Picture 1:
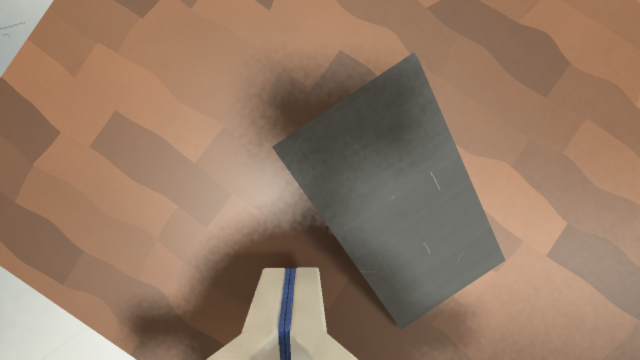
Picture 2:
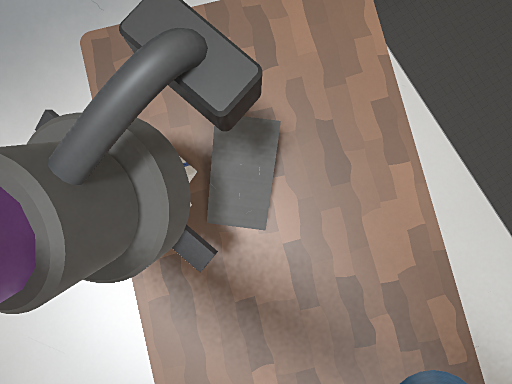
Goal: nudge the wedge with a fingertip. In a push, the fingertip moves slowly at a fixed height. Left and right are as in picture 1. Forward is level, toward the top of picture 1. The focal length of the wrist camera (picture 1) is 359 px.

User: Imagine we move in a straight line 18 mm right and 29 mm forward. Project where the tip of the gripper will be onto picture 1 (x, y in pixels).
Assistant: (343, 198)

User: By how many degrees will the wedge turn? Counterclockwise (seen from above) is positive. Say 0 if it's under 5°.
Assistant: -8
